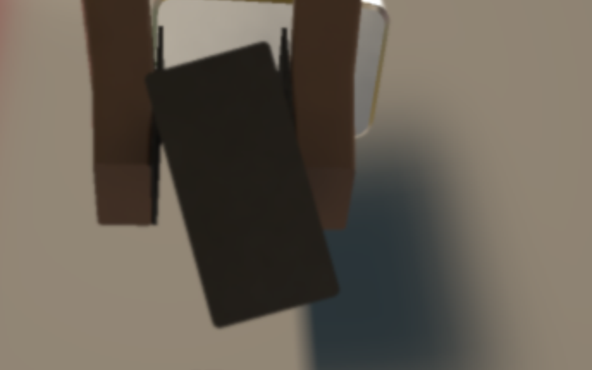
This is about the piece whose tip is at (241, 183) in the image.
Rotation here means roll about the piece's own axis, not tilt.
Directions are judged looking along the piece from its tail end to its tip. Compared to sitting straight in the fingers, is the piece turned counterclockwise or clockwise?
Clockwise
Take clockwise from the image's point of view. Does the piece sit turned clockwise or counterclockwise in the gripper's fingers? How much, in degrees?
Counterclockwise, 17°
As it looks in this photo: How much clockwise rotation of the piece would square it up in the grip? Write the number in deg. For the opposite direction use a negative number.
+17
